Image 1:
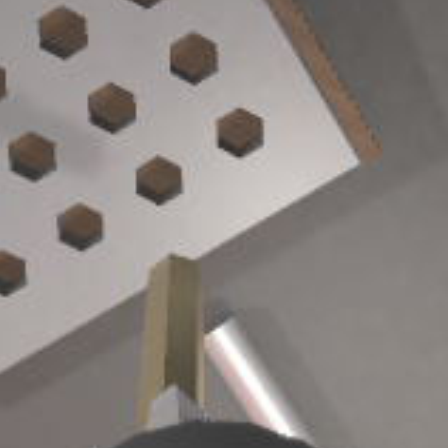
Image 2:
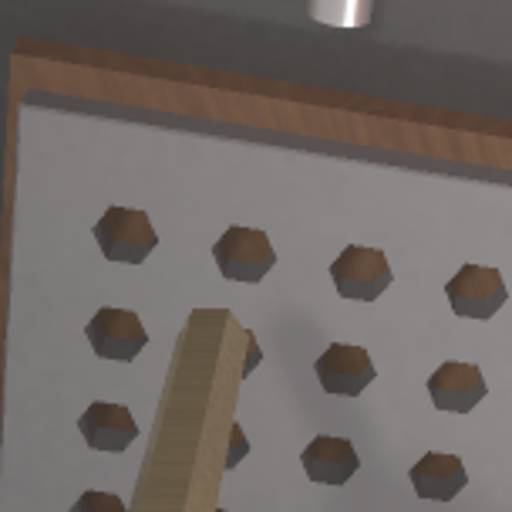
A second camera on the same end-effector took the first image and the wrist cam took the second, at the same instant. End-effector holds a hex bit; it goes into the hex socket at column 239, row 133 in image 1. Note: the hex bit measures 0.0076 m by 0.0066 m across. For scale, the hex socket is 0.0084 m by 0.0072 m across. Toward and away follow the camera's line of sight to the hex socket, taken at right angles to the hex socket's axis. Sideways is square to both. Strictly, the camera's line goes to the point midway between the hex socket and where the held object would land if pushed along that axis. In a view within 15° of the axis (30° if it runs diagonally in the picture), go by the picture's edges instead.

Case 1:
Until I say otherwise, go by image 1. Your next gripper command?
Turn the hex bit 10 deg clockwise, as seen from its tail end. Move the hex bit 10 mm right and 10 mm towards the camera. Then push it straight in.
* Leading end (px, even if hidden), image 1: (175, 277)
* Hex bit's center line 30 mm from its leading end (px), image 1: (172, 376)
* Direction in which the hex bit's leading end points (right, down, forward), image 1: [0.00, -0.36, 0.93]
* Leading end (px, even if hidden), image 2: (213, 335)
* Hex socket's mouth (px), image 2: (125, 235)
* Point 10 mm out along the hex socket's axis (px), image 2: (112, 267)
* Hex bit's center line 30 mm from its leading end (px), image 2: (179, 480)
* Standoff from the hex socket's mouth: 32 mm
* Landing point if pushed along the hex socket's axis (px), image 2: (242, 221)
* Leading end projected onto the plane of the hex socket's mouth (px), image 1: (177, 200)
